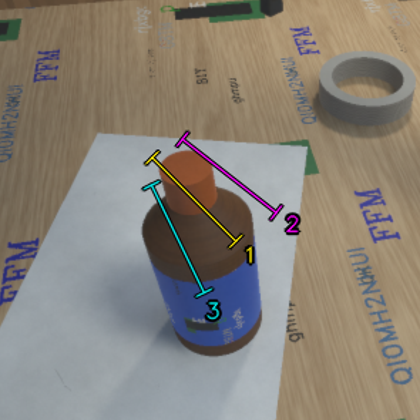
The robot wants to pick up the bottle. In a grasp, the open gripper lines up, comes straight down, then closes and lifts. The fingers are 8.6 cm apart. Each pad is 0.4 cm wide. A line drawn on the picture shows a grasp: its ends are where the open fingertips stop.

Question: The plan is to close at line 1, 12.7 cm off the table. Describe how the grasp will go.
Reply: It's held firmly, and lifts cleanly.
